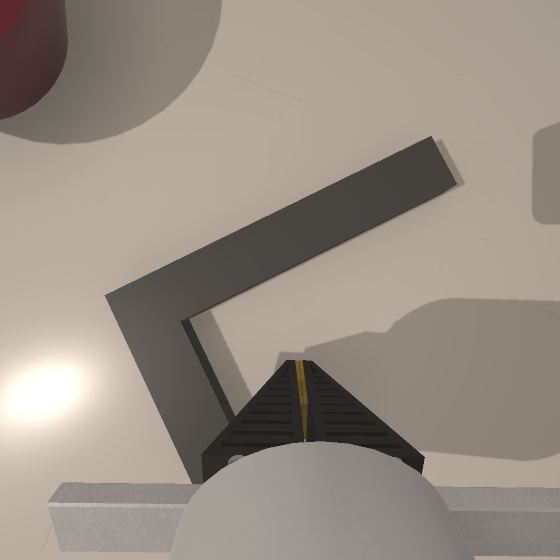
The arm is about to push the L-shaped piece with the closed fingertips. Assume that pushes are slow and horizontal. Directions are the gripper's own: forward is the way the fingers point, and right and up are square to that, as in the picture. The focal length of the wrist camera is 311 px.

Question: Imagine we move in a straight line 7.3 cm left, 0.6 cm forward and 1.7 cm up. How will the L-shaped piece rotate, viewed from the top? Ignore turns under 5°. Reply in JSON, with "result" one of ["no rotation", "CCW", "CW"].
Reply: {"result": "CW"}
